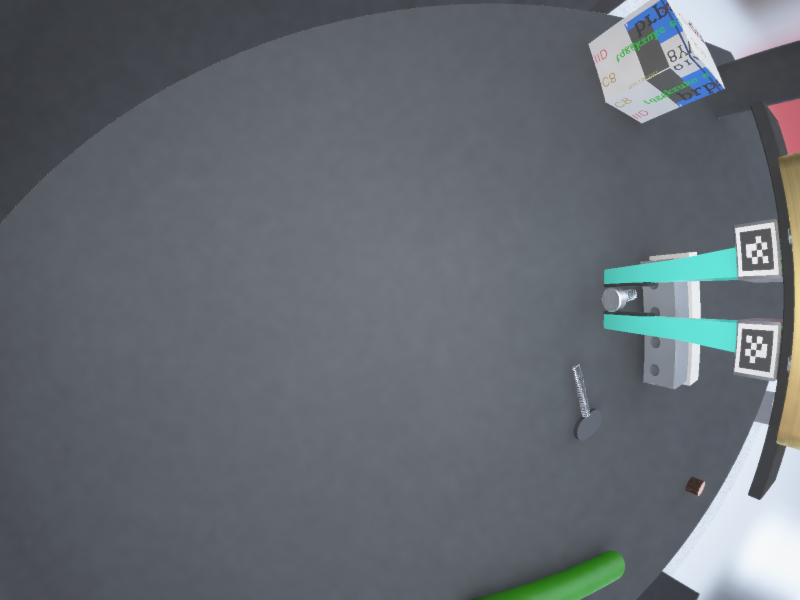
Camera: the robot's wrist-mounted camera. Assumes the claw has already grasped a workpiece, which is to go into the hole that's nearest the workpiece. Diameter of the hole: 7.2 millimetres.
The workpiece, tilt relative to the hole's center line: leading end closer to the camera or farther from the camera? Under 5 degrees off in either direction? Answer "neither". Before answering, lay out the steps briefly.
Leading end at (632, 294)
20 mm back along its center line: (614, 299)
If it were straight, that would be at (610, 299)
The difference has a component of 4.0 px closer to the camera
At about 1.57 px/mm, that's 4.0 / 1.57 = 2.5 mm
Its rear end leans asin(2.5 / 20) = 7° that way, so its leading end points farther from the camera
Answer: farther
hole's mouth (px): (653, 283)
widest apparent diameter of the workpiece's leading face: 11 px
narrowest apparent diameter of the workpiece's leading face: 9 px
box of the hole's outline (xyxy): [648, 276, 658, 289]
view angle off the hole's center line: 31 degrees
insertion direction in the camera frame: [0.95, -0.13, 0.27]
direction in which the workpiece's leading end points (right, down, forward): [0.91, -0.12, 0.39]
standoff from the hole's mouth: 24.4 mm
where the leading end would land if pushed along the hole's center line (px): (654, 289)
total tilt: 7 degrees
